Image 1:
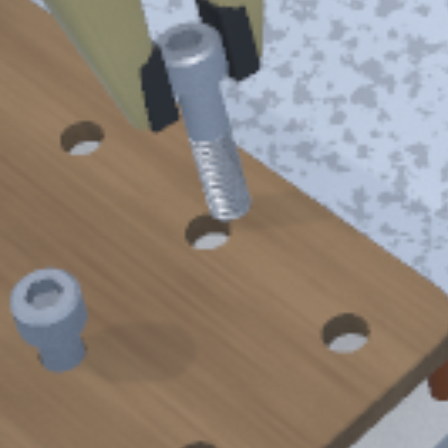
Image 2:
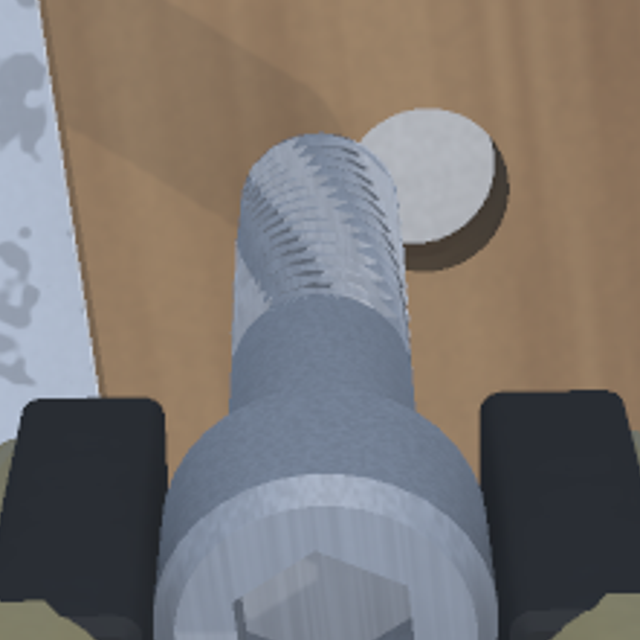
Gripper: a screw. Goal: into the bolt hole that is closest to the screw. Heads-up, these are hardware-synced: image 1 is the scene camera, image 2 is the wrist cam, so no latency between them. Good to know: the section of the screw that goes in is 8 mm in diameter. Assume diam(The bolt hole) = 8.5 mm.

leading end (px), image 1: (230, 207)
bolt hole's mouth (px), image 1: (208, 231)
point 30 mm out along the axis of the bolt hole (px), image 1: (180, 120)
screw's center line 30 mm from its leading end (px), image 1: (194, 77)
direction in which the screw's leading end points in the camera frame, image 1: [0.22, 0.83, 0.51]
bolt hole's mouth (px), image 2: (425, 191)
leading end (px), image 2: (318, 203)
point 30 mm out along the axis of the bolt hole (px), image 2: (504, 370)
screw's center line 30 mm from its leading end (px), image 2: (323, 519)
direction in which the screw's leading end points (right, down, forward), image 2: [0.02, -0.42, 0.91]
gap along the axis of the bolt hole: 2.1 mm
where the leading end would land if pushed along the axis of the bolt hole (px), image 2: (316, 193)
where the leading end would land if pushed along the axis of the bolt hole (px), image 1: (232, 214)
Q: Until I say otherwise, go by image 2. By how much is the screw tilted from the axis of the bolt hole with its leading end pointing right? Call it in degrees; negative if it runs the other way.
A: 3
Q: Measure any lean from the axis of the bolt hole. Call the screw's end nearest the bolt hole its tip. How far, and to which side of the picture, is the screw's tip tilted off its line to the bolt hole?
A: 3° to the right
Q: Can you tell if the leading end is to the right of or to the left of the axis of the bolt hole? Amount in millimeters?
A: left, 5.5 mm
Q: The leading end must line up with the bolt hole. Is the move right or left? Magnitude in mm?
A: right, 5.5 mm
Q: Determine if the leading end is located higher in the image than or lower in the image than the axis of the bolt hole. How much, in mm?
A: lower, 0.1 mm
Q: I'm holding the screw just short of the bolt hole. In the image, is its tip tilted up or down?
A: Up
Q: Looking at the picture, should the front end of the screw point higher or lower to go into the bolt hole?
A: lower
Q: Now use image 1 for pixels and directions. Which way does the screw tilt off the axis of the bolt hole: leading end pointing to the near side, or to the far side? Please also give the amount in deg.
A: near side, 10°
